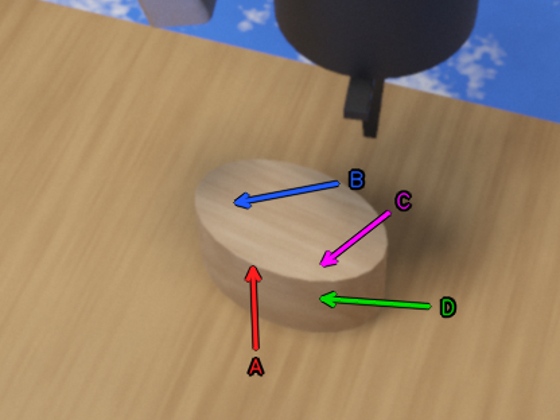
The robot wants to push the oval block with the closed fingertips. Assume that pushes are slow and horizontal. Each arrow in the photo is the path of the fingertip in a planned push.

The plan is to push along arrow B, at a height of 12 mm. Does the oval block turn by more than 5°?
Yes

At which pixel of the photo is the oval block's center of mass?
(290, 245)

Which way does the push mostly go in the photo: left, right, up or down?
left

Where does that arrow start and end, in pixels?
From (337, 183) to (236, 202)
